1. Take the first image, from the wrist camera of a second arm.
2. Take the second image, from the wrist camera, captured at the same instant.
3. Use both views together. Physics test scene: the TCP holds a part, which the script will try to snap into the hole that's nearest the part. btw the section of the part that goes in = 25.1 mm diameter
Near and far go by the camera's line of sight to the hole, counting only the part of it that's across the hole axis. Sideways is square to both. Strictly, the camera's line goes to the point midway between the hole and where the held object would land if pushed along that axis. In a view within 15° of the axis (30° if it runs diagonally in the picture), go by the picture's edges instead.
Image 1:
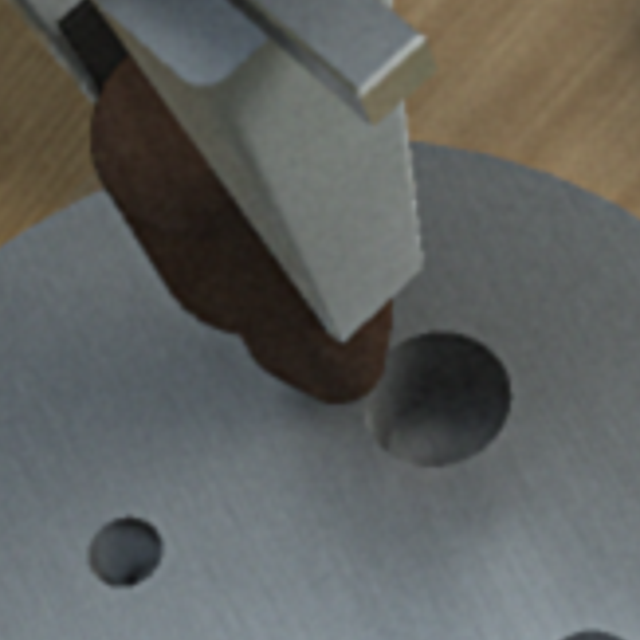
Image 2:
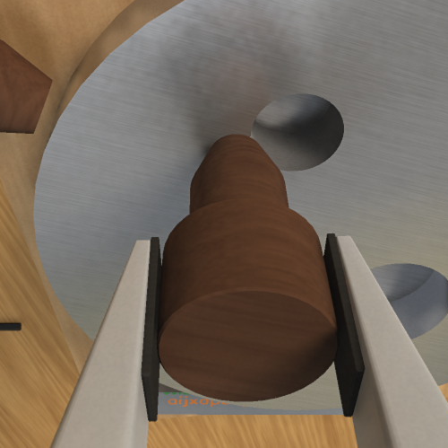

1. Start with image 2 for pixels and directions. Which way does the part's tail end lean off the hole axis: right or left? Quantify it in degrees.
0°

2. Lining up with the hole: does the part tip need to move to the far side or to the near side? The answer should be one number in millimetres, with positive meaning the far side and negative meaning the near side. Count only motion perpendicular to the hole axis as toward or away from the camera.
-4.4

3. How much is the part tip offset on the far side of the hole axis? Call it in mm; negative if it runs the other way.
4.4

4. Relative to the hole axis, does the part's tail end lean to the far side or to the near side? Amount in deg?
1° to the near side

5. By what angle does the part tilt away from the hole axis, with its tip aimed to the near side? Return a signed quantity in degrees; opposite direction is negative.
-1

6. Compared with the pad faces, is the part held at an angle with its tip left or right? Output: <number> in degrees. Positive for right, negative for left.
0
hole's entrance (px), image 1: (437, 398)
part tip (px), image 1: (340, 364)
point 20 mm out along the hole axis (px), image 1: (412, 339)
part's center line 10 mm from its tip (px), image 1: (325, 334)
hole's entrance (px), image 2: (297, 134)
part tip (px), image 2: (235, 156)
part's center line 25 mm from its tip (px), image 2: (239, 215)
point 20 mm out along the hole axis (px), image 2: (306, 179)
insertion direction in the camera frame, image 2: [-0.02, -0.65, 0.76]
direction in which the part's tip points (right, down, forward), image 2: [-0.01, -0.65, 0.76]
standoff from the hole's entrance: 0.2 mm
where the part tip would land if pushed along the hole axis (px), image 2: (235, 156)
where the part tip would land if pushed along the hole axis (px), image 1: (340, 365)

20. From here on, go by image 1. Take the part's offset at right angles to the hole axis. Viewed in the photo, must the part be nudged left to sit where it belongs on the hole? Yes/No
No

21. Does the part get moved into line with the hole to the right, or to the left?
right
